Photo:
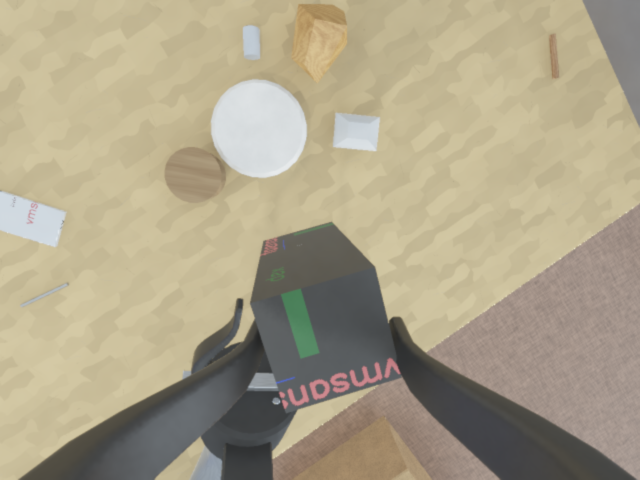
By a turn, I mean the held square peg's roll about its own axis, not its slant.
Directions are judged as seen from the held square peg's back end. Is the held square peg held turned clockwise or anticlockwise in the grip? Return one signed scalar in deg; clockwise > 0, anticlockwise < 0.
-15

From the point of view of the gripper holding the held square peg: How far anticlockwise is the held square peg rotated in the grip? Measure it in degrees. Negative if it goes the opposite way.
+15

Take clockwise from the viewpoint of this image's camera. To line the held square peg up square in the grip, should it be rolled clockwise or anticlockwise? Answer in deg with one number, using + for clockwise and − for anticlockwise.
+15

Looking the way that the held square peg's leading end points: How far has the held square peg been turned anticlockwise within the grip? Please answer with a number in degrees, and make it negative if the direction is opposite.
+15
